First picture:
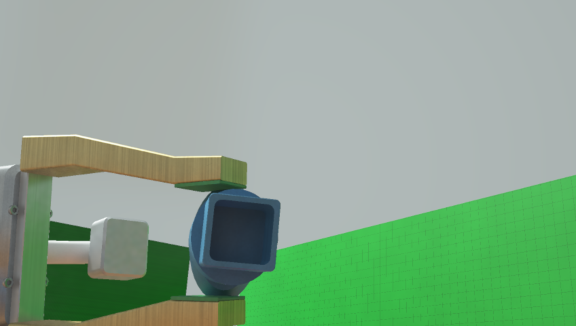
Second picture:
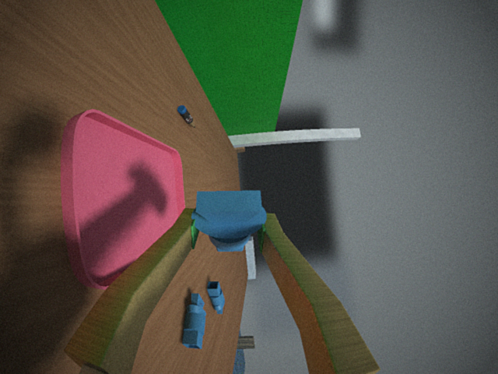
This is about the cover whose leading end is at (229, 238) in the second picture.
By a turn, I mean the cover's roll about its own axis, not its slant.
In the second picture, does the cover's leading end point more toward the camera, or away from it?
Away
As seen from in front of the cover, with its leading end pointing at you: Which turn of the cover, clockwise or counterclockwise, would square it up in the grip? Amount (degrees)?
Counterclockwise, 4.9°
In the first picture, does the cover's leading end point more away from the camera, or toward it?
Toward
